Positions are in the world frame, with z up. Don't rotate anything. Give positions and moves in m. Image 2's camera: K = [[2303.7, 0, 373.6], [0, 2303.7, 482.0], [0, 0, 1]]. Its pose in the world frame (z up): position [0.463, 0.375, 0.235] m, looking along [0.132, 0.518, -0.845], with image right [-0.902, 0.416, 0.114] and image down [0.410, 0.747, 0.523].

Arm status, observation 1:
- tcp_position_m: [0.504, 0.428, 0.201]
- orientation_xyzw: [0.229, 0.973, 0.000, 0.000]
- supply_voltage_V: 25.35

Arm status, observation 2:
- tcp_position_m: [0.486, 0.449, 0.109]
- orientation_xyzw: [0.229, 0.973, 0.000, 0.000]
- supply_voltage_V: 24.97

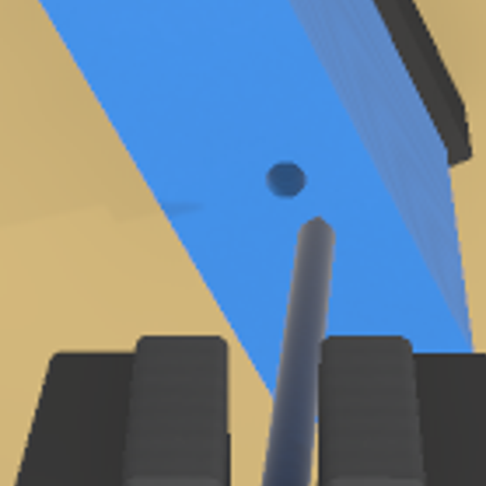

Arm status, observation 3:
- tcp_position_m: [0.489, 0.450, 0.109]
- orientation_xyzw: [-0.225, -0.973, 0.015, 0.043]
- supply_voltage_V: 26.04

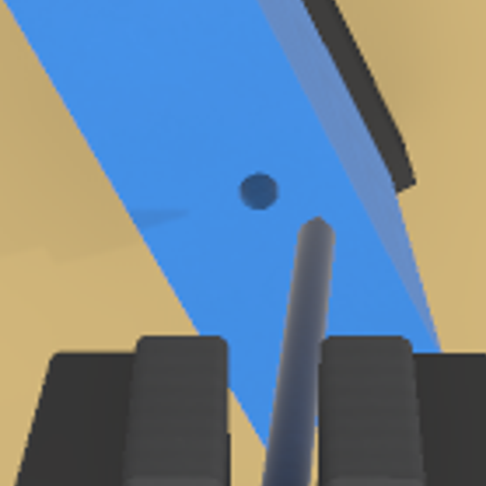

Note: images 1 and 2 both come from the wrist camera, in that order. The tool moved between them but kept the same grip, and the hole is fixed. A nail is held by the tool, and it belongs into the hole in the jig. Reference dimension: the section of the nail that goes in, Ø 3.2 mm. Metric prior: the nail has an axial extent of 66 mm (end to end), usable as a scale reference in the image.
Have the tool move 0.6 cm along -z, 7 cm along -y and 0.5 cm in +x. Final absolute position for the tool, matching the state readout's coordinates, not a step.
[0.494, 0.380, 0.103]
